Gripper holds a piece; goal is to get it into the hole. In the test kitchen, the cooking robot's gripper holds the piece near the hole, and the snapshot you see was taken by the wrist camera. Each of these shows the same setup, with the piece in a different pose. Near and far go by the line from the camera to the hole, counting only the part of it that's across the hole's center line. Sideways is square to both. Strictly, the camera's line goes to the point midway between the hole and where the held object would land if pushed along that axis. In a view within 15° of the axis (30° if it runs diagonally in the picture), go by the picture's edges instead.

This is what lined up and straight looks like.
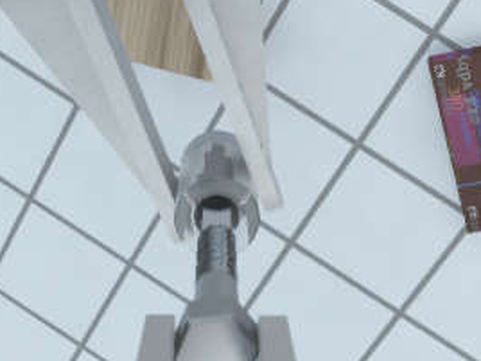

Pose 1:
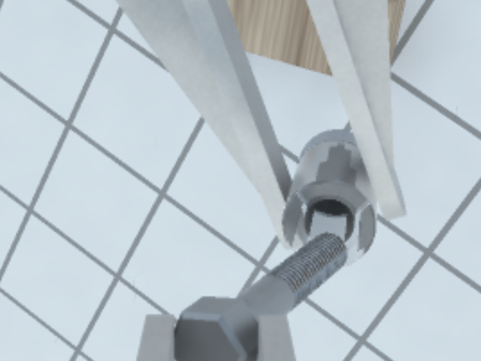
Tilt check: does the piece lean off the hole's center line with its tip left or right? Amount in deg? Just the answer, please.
Right, 19.6°
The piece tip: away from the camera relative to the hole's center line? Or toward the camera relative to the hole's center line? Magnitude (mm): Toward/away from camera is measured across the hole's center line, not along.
Away, 4 mm
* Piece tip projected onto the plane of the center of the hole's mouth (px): [330, 248]

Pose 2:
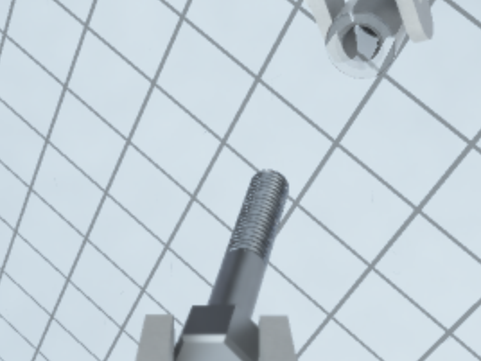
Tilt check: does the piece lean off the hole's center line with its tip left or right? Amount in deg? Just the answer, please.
Left, 7.9°
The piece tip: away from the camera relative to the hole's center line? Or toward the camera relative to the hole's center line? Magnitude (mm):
Away, 2 mm
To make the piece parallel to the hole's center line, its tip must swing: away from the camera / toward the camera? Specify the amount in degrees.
Away, 3.2°
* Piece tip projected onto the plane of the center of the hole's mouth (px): [352, 50]

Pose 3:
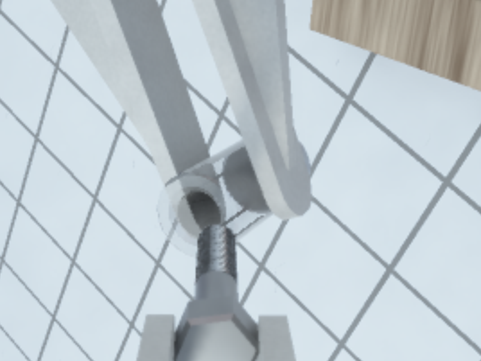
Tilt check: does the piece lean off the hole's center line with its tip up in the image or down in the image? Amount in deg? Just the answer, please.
Up, 15.4°
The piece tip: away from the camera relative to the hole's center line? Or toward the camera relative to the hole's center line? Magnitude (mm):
Toward, 2 mm
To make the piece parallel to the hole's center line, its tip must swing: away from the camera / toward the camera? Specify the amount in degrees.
Toward, 20.3°
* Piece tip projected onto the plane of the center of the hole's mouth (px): [221, 238]

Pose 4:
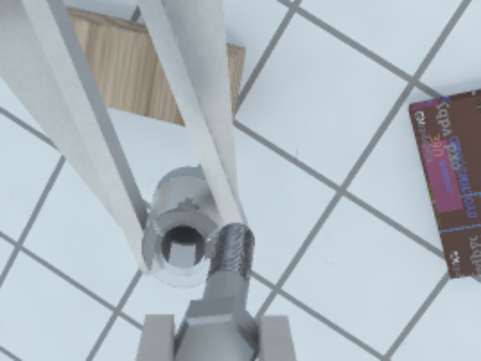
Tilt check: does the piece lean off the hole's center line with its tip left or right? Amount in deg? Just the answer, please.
Right, 4.5°
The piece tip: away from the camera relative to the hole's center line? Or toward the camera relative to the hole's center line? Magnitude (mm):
Toward, 6 mm
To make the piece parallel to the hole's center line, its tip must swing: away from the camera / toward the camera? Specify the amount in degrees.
Away, 3.9°
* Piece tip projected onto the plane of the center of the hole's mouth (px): [234, 215]

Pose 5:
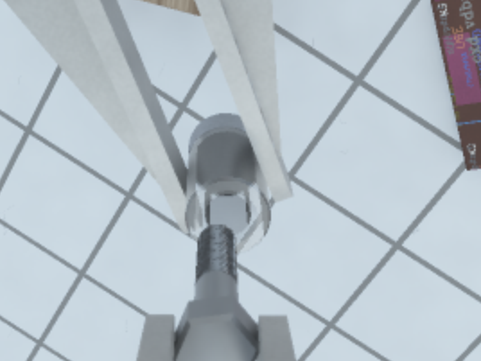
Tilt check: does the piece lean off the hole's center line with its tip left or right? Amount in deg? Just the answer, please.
Right, 0.4°
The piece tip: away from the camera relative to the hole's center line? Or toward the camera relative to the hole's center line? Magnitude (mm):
Toward, 1 mm
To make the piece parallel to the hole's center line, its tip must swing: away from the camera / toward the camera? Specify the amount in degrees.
Toward, 6.1°
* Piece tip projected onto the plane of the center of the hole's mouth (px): [216, 212]

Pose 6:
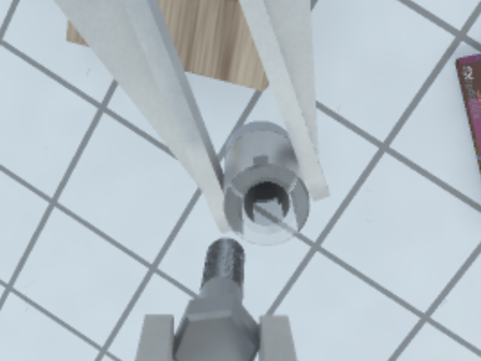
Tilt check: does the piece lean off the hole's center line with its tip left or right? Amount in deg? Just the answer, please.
Right, 1.5°
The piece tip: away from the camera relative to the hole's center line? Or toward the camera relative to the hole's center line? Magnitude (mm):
Away, 4 mm
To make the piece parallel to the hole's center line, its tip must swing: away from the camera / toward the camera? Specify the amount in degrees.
Toward, 3.2°
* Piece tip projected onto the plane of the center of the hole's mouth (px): [225, 233]

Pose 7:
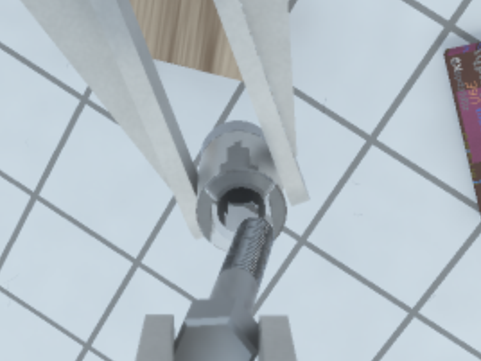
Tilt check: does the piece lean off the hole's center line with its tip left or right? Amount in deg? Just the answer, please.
Right, 9.7°
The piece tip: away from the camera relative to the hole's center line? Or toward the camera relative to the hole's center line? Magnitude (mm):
Away, 3 mm
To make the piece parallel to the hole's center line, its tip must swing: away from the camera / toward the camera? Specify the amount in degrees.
Away, 1.6°
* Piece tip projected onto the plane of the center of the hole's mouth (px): [255, 228]
